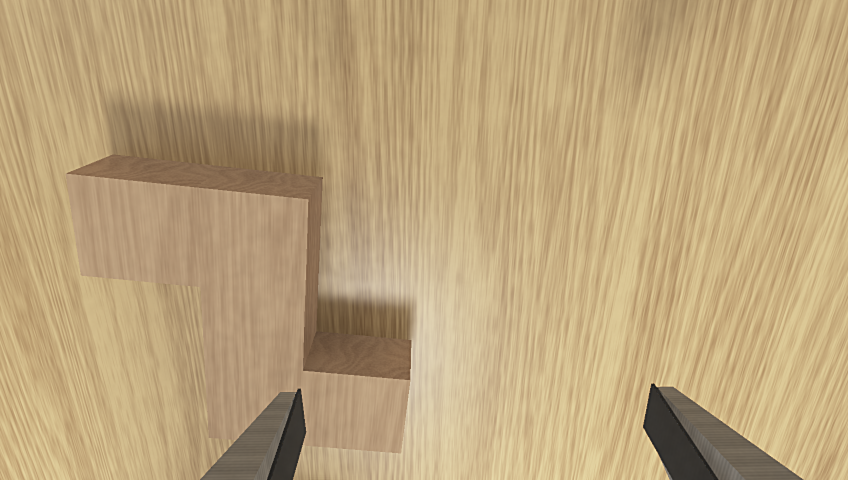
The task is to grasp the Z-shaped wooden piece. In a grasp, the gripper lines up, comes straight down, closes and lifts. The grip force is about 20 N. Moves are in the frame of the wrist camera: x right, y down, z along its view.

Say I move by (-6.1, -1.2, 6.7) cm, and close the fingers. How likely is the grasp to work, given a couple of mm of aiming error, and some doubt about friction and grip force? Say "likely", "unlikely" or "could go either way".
likely

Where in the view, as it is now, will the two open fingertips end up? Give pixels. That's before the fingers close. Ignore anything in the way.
(164, 304) and (369, 301)

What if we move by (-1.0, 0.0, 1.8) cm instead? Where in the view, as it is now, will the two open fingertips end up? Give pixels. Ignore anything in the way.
(277, 383) and (566, 379)
